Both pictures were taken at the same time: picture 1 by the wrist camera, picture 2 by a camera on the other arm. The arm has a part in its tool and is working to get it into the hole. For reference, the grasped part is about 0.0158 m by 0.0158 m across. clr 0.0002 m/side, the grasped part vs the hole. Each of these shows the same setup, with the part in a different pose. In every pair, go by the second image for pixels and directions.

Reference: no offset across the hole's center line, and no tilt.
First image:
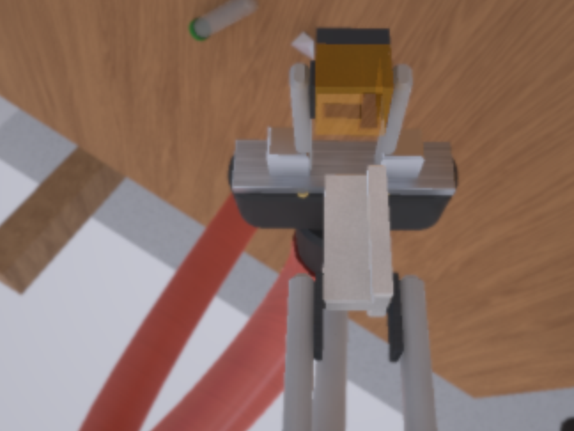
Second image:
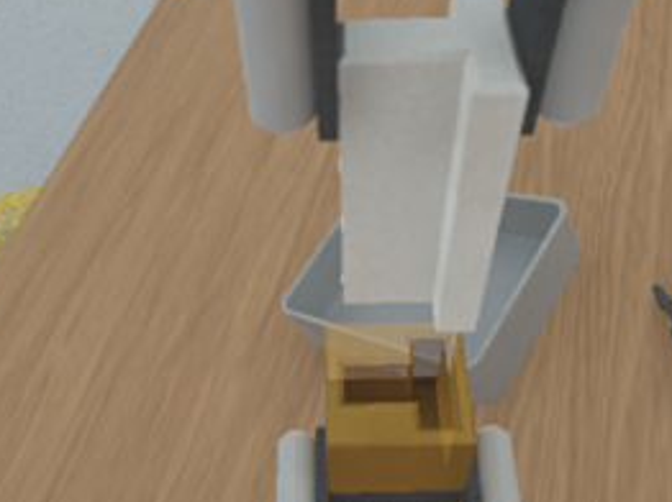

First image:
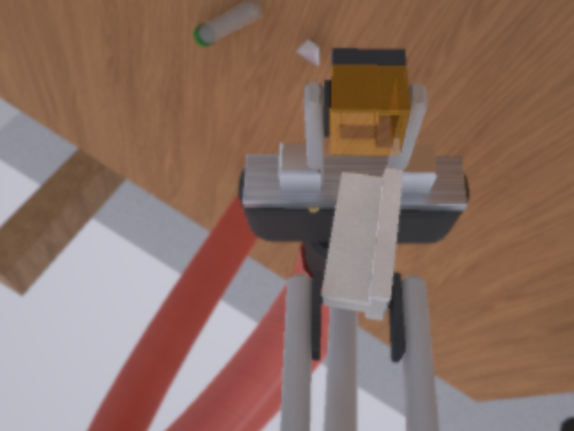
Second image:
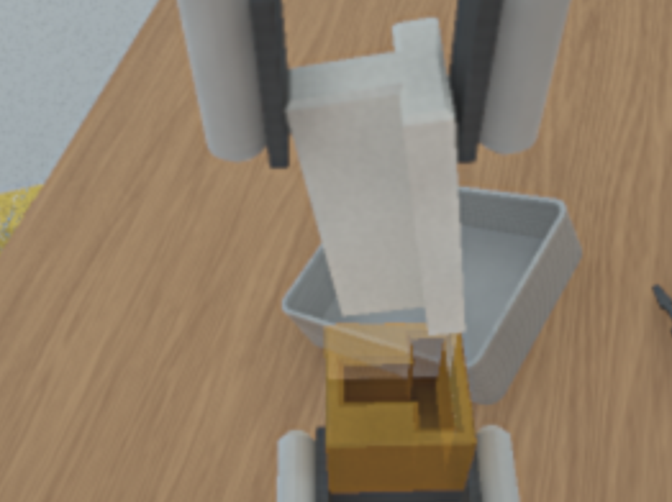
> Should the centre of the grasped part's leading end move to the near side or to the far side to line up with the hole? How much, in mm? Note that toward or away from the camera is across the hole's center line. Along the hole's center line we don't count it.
near side, 2.9 mm
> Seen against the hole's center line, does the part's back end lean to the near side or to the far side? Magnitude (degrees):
near side, 1°
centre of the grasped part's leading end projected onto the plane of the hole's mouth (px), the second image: (394, 363)
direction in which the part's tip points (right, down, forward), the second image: [0.17, 0.57, 0.80]

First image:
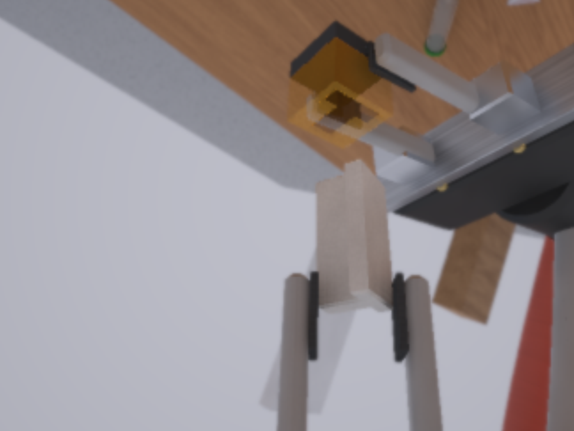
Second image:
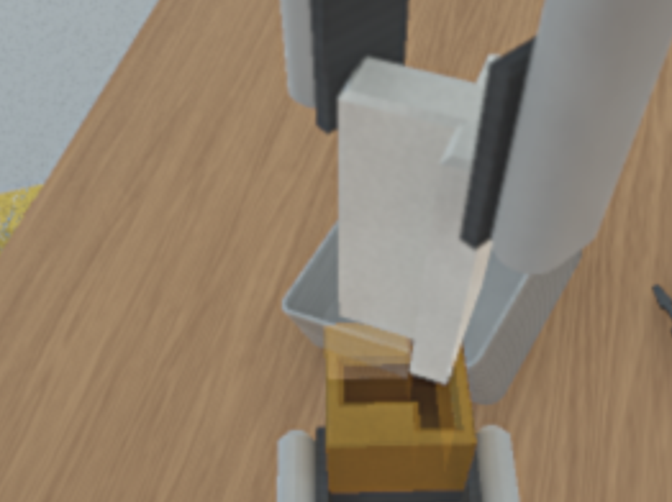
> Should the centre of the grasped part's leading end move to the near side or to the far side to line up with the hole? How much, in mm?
far side, 2.6 mm
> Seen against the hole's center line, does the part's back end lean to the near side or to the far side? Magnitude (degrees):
near side, 2°
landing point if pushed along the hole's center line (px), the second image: (398, 394)
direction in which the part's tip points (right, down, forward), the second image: [0.01, 0.56, 0.83]
